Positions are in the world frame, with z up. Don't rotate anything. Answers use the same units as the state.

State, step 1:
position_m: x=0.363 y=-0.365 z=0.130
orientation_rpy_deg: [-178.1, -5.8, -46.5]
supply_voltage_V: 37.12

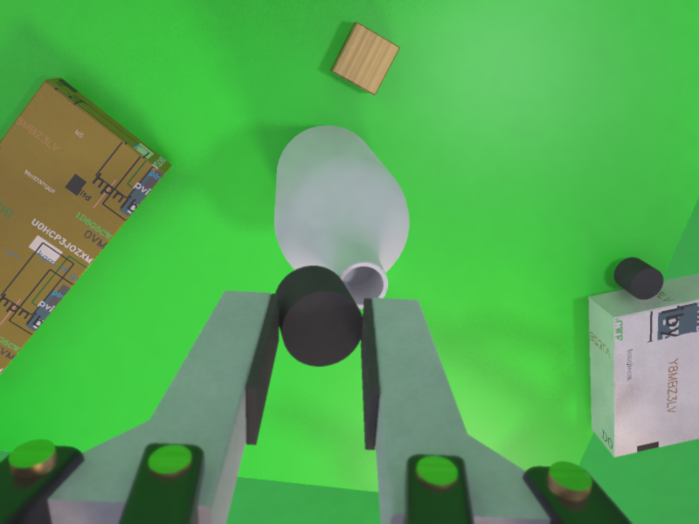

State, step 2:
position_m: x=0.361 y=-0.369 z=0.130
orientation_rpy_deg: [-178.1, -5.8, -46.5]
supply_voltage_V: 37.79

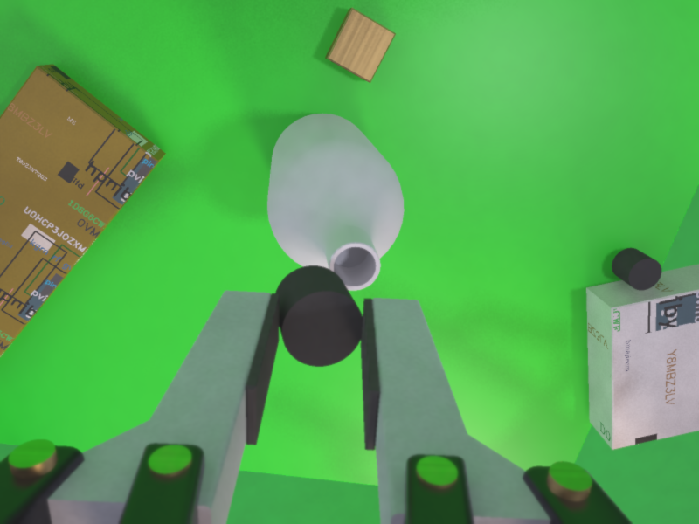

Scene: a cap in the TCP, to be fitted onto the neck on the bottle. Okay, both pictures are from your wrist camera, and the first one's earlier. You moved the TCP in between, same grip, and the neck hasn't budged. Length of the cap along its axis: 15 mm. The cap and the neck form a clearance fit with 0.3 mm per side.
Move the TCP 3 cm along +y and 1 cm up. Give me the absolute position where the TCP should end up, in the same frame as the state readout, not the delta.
x=0.361 y=-0.339 z=0.140
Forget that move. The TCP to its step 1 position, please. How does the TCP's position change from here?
x=0.002 y=0.004 z=0.000
